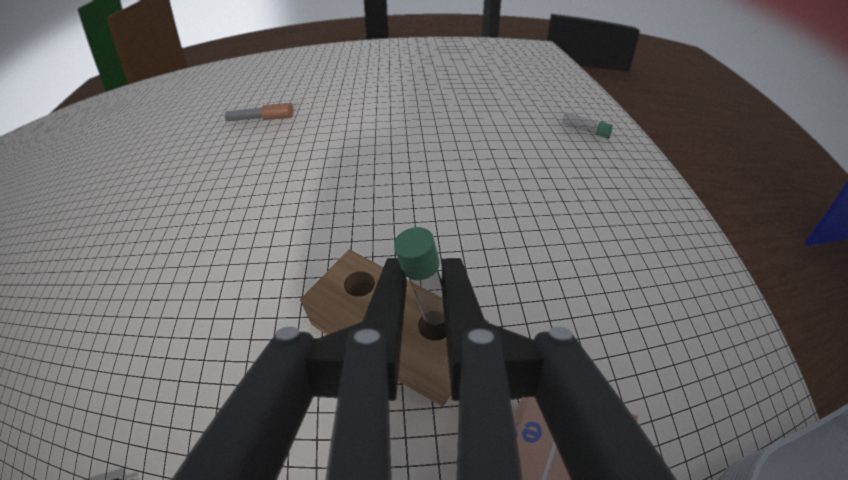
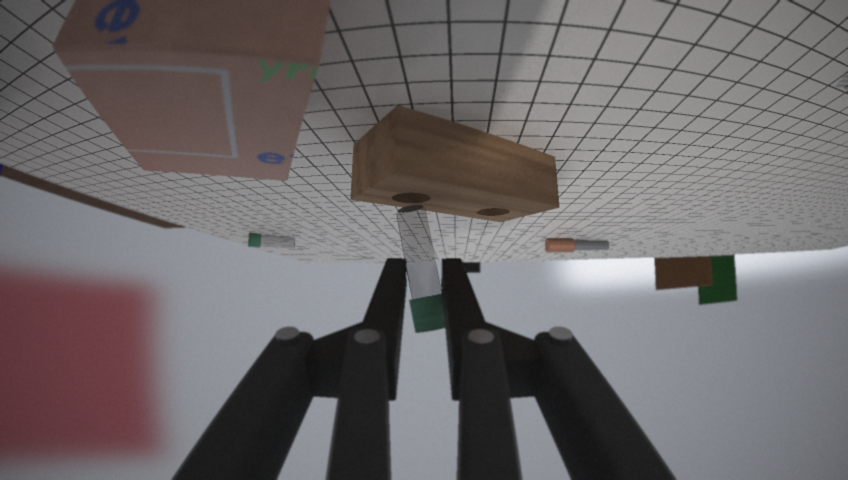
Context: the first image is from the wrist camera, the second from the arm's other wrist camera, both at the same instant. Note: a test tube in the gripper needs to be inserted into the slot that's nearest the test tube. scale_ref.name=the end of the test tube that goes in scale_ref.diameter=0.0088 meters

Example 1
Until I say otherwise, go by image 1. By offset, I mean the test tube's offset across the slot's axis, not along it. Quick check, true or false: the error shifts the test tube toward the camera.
False

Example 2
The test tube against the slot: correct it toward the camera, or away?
toward the camera

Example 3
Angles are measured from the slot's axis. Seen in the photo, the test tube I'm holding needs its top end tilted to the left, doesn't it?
No

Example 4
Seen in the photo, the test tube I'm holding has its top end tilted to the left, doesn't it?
Yes

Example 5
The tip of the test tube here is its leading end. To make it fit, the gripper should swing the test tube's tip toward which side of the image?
Left
